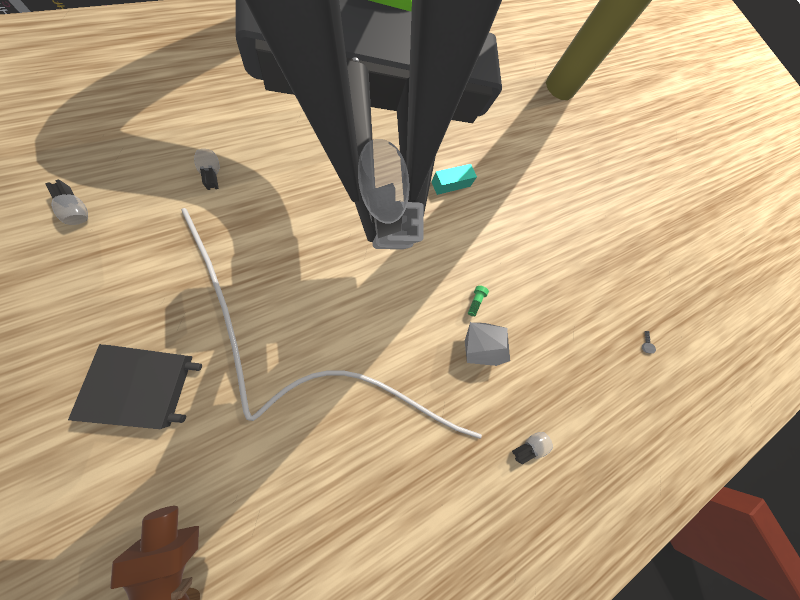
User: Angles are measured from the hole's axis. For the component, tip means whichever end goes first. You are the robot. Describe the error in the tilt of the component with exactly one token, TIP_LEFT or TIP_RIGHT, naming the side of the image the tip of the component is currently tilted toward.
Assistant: TIP_RIGHT
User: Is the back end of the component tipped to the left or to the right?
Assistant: left
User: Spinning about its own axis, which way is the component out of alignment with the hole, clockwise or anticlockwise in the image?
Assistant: It's out anticlockwise.
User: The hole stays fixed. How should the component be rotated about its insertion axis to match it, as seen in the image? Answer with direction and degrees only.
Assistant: clockwise 18 degrees
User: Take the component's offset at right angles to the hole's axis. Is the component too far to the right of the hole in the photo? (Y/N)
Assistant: N
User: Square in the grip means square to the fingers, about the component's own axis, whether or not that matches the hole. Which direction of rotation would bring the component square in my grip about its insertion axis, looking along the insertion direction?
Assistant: Clockwise
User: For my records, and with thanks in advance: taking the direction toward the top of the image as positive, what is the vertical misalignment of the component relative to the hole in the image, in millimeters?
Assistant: -2 mm
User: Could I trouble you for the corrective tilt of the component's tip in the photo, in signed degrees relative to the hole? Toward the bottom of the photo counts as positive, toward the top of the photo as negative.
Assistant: -17°
